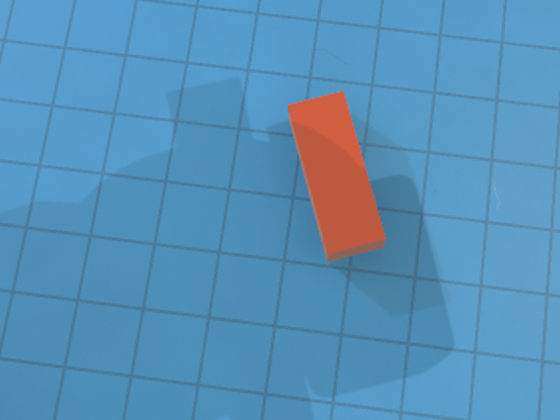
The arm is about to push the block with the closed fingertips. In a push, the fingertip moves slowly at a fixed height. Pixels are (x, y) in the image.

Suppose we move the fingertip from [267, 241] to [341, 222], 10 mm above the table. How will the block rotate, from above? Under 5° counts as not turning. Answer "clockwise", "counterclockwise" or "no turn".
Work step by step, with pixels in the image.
In the image, it goes mostly right.
The center of mass is at [335, 176].
The push's line passes below the center of mass.
Pushing right, below the center of mass, turns it counterclockwise.
Answer: counterclockwise
